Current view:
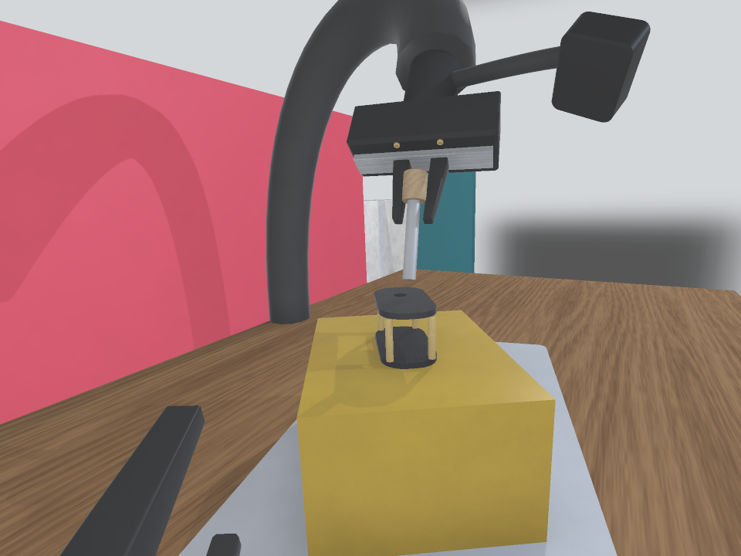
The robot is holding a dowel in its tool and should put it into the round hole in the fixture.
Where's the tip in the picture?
(409, 279)

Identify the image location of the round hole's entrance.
(400, 295)

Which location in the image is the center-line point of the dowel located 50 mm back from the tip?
(413, 213)

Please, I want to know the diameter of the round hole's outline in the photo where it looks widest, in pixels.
13 px

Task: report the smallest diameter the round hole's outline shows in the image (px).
3 px

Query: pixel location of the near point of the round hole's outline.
(400, 296)

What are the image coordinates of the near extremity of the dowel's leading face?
(409, 279)

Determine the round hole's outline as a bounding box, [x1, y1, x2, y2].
[393, 293, 406, 296]

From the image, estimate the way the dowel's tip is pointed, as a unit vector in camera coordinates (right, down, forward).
[-0.07, 0.99, -0.08]

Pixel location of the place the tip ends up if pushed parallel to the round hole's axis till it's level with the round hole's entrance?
(409, 295)

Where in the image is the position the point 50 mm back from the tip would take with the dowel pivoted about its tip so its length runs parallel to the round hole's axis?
(407, 211)

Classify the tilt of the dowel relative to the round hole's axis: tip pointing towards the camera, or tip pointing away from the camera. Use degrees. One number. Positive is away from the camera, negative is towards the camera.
-17

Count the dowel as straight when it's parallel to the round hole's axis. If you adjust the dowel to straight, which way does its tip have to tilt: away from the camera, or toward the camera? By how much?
Away from the camera, 17 degrees

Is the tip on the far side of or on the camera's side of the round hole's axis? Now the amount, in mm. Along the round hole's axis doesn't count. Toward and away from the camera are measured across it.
Hard to tell from this view: somewhere between 6.0 mm to the camera's side and 7.0 mm to the far side. I'd look again from closer, or from another side.
